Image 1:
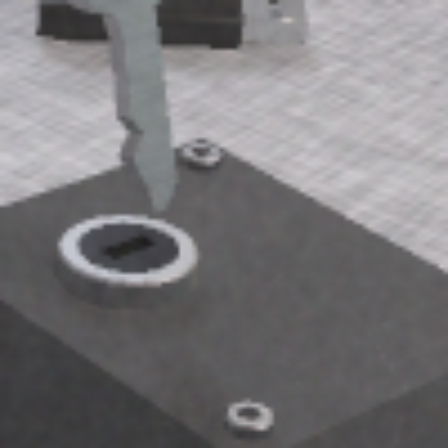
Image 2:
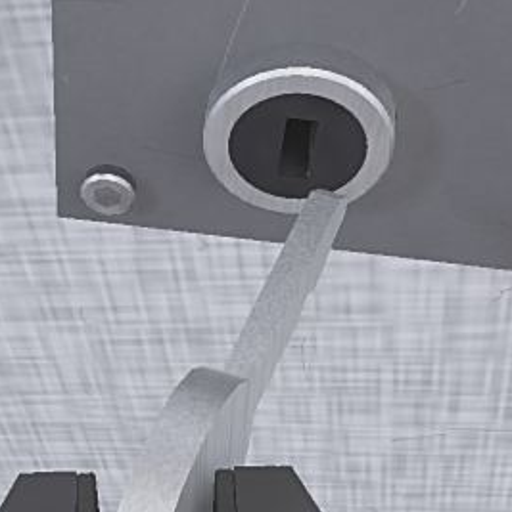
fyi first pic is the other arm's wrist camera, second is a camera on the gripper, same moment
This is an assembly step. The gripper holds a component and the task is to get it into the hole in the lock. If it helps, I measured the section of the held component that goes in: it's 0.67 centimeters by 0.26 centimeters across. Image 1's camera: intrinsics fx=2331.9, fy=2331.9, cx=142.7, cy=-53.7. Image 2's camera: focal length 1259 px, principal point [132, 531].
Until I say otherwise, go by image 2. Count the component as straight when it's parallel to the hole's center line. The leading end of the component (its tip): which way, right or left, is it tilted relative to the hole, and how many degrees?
Right, 16°
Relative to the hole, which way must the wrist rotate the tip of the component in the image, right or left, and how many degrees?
Left, 16 degrees
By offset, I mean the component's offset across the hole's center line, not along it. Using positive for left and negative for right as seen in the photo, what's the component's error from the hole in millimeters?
-4 mm
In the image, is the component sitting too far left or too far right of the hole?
Right
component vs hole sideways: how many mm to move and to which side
4 mm, left
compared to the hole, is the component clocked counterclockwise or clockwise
counterclockwise
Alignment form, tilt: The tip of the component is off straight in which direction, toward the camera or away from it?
The tip is off straight by 2° away from the camera.
